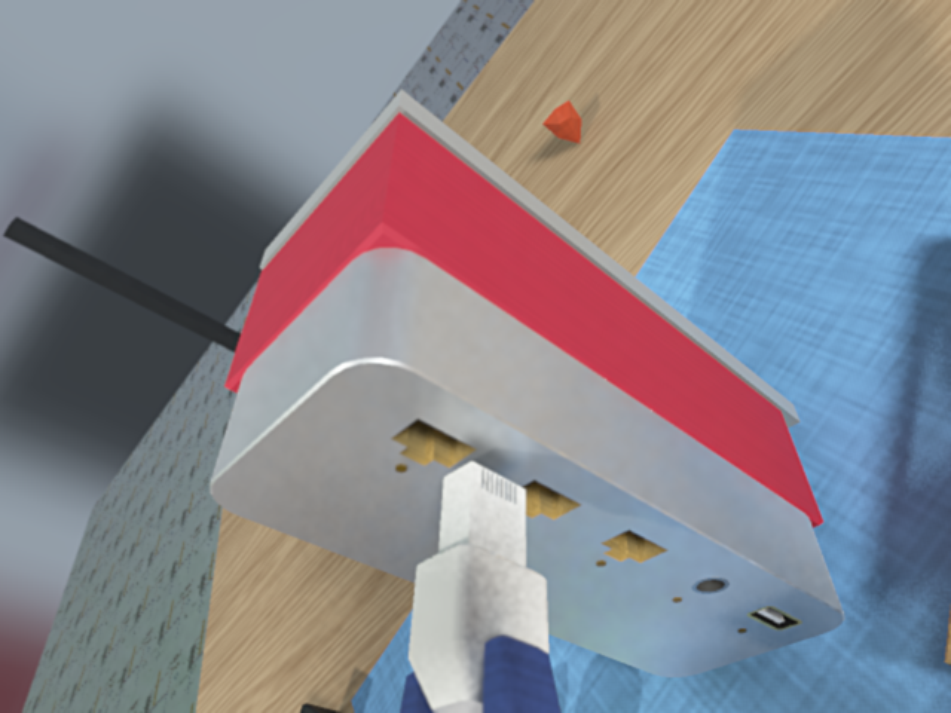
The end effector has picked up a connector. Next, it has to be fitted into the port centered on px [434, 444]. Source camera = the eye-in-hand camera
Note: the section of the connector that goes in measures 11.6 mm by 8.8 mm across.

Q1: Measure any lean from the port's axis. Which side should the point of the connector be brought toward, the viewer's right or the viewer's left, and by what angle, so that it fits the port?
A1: The viewer's left, 2°
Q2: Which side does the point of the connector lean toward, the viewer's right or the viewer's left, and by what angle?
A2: The viewer's right, 2°
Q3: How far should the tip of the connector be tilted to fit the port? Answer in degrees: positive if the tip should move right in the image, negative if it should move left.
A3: -2°
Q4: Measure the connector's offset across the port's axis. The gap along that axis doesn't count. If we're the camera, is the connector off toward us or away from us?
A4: away from us
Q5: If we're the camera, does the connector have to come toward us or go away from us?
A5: toward us
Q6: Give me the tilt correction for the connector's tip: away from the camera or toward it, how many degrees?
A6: Away from the camera, 2°
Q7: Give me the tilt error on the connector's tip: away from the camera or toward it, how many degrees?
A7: Toward the camera, 2°
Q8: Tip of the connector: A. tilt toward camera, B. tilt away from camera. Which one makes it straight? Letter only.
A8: B
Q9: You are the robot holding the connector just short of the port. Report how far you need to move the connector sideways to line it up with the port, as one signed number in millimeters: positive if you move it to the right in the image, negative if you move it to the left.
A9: -8.1 mm
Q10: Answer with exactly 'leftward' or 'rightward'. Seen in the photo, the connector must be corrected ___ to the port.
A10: leftward
